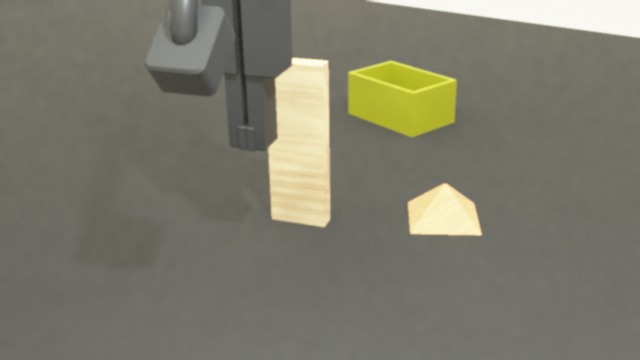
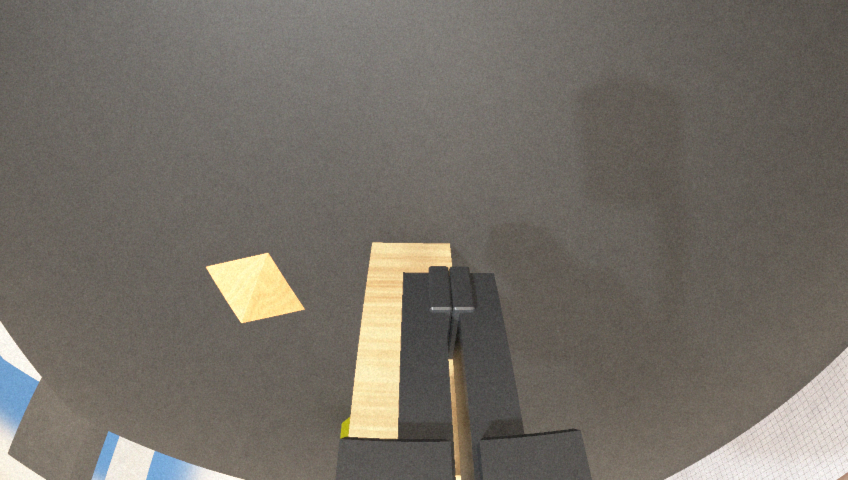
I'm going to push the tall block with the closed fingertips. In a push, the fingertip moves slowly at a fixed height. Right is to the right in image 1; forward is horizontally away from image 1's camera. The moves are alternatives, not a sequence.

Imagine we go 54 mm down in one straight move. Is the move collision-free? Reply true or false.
true

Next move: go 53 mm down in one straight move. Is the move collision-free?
Yes.
